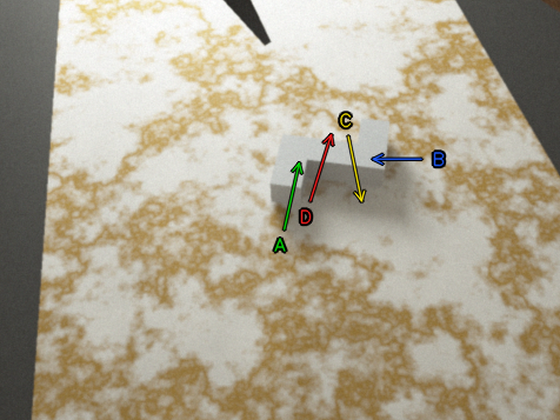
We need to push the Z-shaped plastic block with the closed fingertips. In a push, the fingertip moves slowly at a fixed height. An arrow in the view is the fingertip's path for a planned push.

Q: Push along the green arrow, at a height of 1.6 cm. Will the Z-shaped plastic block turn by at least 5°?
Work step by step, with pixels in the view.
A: The push goes from [284, 229] to [299, 163].
In the view, it goes mostly up.
The center of mass is at [331, 160]. Projected to the push's height, it's at [332, 156].
The push's line passes left of the center of mass.
Pushing up, left of the center of mass, turns it clockwise.
Answer: Yes
